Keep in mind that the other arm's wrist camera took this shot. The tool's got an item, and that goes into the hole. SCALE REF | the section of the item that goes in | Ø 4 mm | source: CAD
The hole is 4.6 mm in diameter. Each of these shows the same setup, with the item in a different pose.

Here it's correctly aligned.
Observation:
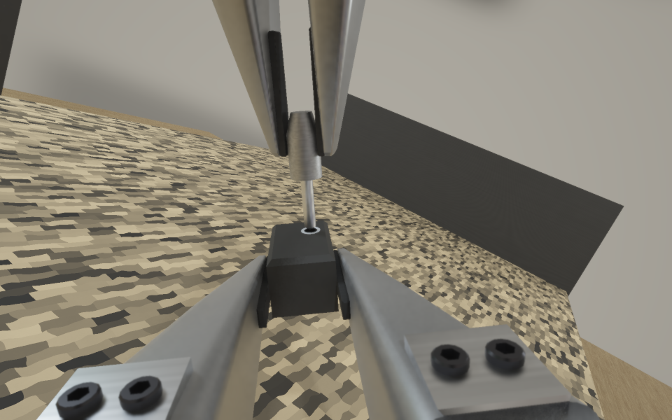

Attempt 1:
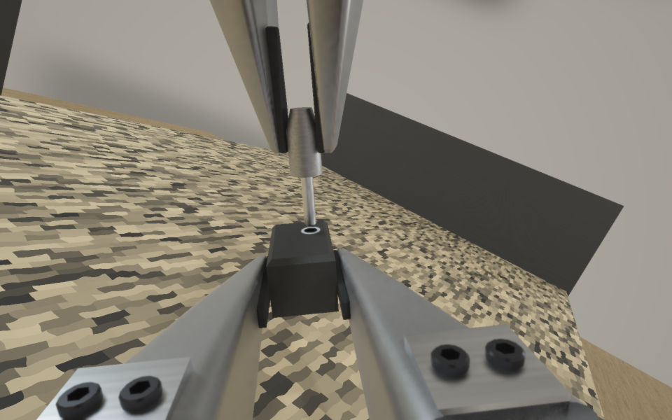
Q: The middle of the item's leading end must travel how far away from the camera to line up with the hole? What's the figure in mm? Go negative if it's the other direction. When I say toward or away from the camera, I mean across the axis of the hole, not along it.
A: +0.2

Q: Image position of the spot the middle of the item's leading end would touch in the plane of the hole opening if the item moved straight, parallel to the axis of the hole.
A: (311, 230)

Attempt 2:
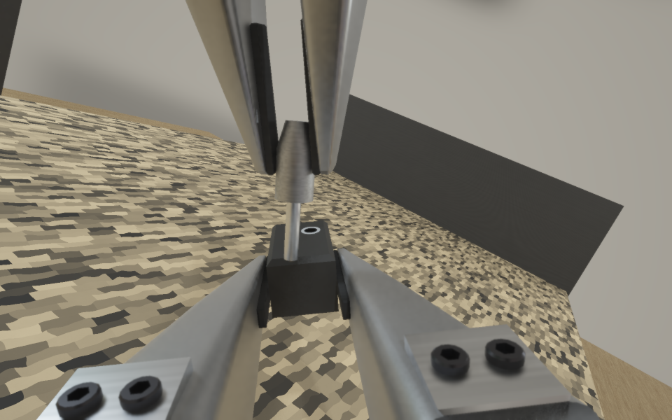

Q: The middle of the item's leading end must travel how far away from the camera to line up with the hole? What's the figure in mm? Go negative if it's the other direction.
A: +24.4

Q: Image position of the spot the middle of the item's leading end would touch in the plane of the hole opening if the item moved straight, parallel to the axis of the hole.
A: (291, 263)

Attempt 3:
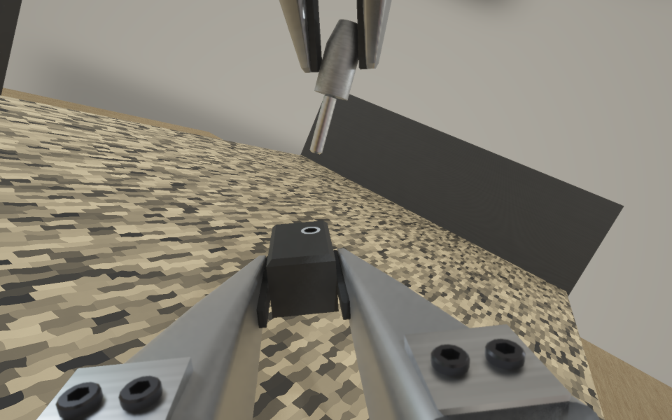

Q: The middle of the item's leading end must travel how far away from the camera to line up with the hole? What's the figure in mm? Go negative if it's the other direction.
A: +4.7

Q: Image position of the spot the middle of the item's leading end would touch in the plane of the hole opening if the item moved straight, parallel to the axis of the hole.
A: (321, 234)

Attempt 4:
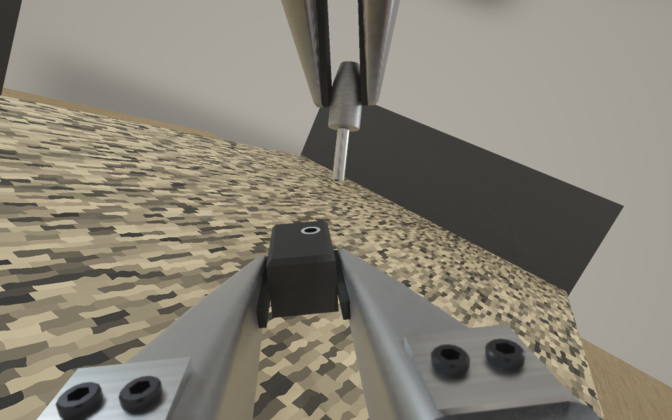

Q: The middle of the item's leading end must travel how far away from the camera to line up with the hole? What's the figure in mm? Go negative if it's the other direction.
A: +0.6

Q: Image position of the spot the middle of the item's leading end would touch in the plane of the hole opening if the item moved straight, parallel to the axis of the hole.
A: (340, 229)

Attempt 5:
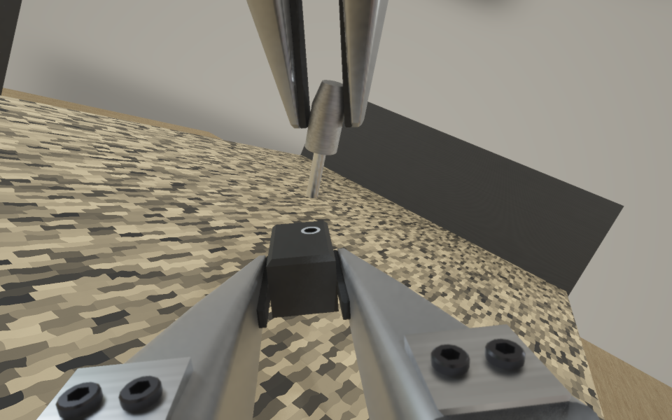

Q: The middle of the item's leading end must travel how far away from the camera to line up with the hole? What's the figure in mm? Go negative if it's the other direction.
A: -3.7

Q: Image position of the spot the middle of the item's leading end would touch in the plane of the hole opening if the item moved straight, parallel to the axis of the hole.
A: (314, 226)

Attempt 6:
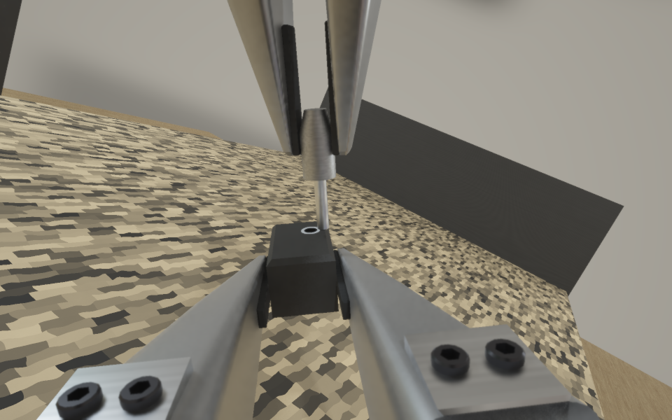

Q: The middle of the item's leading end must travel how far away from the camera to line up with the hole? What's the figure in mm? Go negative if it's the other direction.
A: +4.6

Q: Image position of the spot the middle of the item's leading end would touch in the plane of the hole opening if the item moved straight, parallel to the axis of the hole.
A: (323, 234)

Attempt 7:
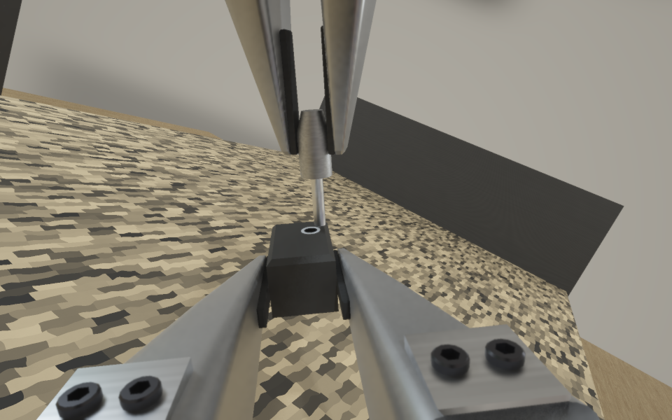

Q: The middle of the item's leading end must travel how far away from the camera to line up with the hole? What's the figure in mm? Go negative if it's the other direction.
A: -0.3

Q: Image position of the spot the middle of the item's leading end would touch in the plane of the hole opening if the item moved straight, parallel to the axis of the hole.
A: (320, 229)
